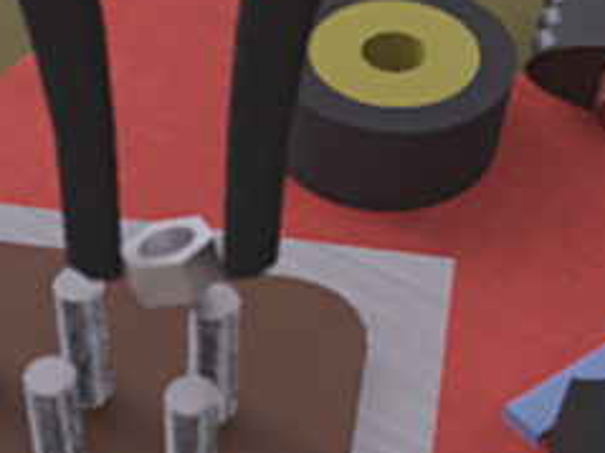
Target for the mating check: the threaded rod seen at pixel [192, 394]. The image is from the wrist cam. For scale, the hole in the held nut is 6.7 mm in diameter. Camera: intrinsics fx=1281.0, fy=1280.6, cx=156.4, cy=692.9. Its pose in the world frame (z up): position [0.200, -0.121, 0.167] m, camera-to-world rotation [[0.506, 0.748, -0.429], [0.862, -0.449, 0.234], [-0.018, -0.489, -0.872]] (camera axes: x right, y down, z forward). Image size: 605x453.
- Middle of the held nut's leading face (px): (177, 283)
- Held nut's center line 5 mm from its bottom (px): (166, 242)
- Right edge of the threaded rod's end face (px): (218, 394)
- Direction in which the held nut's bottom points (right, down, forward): [0.26, 0.67, 0.69]
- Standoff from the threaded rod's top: 3 mm
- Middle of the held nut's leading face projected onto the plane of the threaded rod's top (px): (178, 301)
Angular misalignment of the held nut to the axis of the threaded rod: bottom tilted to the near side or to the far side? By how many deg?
15° to the near side
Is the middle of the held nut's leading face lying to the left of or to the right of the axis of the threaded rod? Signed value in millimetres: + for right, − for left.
-2
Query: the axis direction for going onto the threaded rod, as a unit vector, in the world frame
[0.00, 0.00, -1.00]
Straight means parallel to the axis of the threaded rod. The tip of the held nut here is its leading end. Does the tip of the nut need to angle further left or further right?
Further left
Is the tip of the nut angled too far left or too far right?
Too far right
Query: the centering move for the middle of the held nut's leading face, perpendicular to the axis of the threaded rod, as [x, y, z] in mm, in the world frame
[12.9, -5.9, 0.0]
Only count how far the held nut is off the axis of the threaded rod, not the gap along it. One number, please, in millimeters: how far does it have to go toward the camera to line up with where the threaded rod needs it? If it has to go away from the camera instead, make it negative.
+14 mm
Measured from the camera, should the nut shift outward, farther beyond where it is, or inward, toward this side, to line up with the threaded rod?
Inward
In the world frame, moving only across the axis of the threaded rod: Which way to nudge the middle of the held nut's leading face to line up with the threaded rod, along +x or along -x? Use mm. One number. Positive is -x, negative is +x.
-13
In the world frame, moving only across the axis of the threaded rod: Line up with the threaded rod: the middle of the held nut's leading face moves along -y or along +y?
-y
